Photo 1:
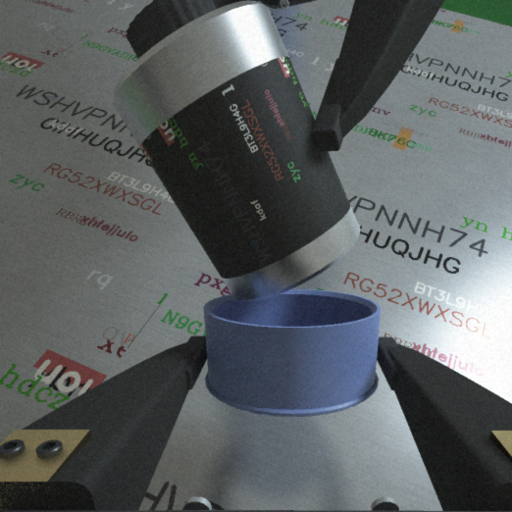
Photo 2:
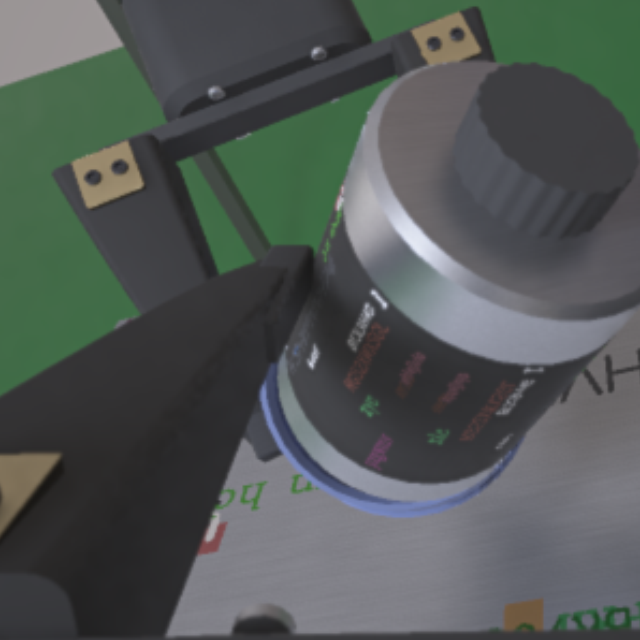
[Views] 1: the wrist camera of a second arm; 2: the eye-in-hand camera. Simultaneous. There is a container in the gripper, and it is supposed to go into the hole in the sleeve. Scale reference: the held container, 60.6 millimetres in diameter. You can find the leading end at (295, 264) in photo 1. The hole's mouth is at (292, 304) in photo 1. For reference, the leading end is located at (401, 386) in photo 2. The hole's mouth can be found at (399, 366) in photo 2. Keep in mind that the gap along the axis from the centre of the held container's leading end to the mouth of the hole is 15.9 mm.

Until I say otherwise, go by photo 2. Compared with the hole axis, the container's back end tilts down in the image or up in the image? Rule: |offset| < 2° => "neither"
Up
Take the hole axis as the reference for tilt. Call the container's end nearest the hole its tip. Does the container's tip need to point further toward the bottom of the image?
No
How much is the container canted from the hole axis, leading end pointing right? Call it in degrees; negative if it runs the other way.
-20
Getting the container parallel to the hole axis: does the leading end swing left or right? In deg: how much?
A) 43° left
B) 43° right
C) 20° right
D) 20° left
C
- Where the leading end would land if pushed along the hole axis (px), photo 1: (295, 300)
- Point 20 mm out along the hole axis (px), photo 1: (292, 256)
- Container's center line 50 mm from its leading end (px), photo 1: (235, 146)
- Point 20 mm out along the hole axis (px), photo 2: (392, 351)
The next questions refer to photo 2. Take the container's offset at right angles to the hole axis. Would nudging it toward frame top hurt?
No
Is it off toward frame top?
No
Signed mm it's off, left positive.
-2.1 mm
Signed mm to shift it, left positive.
2.1 mm
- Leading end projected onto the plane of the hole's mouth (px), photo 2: (406, 395)
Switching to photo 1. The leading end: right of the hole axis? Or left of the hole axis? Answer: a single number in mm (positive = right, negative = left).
1.4
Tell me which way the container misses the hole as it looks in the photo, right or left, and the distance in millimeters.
Right, 1.4 millimeters
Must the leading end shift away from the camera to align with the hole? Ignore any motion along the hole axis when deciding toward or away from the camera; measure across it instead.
No
